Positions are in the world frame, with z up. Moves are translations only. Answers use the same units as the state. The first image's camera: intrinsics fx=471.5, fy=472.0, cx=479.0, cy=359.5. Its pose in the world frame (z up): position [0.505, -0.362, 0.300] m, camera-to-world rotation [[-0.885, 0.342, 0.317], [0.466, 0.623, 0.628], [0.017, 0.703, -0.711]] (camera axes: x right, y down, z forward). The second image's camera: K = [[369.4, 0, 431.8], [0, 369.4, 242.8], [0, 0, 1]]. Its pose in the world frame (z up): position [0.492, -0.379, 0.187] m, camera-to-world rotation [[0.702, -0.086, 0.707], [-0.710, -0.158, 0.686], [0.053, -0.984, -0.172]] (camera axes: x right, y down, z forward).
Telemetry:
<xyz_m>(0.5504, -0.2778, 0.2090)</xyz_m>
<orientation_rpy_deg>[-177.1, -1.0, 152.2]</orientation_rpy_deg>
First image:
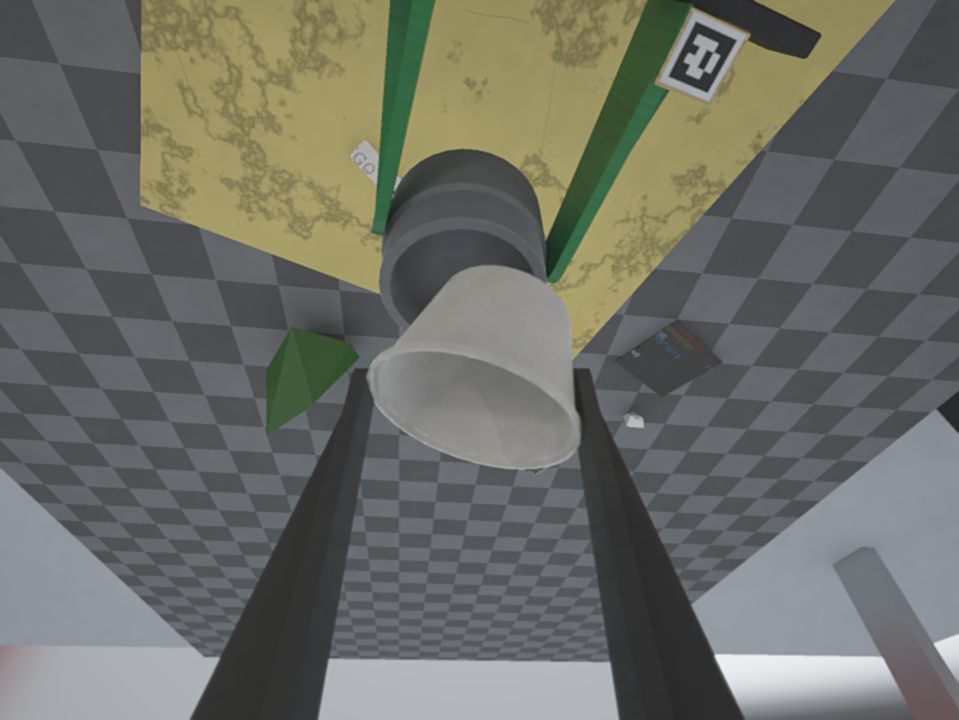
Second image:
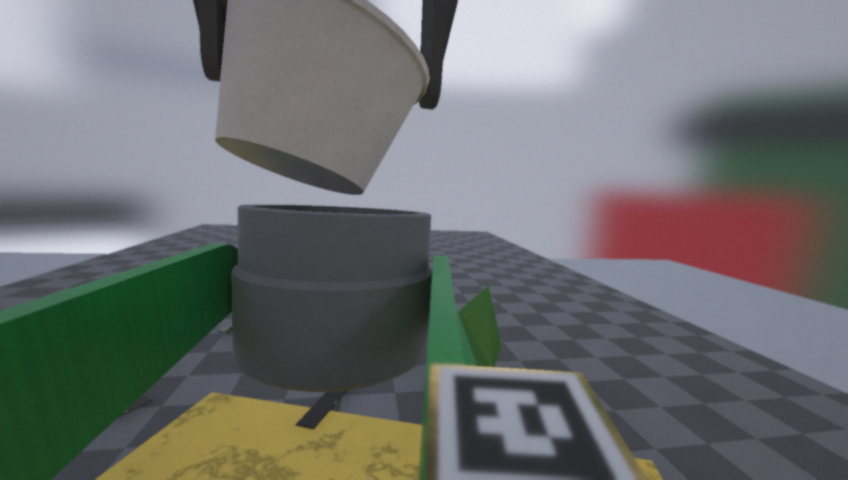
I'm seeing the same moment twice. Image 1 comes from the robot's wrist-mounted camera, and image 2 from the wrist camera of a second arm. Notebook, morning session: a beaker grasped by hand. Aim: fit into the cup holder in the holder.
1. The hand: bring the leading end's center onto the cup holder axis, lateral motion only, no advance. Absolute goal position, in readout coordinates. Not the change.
(0.5618, -0.2840, 0.2088)
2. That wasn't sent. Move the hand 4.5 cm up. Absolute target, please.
(0.5504, -0.2778, 0.2540)
